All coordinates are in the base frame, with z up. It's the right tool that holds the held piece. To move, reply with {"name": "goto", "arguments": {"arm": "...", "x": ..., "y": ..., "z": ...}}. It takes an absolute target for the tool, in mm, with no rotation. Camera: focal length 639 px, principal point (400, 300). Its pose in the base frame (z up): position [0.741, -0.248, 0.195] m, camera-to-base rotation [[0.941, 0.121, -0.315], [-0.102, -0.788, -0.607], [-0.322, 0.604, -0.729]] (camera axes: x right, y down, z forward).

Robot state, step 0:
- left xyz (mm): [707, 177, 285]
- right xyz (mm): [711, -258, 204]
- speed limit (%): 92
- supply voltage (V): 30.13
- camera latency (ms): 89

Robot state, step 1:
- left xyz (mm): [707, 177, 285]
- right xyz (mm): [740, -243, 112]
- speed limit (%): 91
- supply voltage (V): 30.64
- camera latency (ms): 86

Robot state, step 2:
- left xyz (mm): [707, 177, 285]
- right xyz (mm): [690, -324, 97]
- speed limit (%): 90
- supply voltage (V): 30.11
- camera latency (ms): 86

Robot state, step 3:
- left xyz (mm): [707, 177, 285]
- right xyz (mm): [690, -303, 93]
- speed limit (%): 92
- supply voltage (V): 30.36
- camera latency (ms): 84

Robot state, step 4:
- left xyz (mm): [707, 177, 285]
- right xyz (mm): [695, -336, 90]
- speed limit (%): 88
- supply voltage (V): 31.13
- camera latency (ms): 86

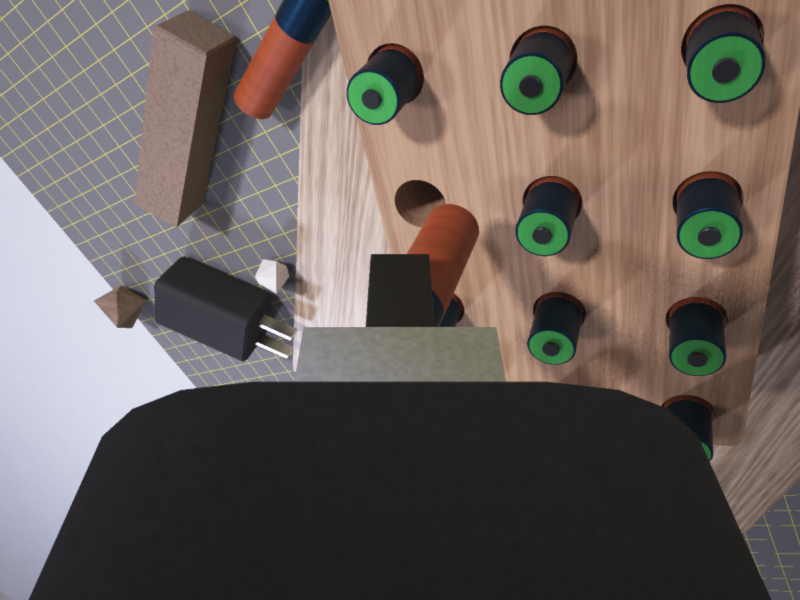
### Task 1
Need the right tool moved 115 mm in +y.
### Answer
{"name": "goto", "arguments": {"arm": "right", "x": 695, "y": -221, "z": 90}}

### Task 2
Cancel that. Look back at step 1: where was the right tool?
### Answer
[740, -243, 112]

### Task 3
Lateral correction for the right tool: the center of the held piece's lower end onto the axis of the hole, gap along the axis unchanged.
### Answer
{"name": "goto", "arguments": {"arm": "right", "x": 679, "y": -343, "z": 90}}

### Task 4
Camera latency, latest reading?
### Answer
86 ms
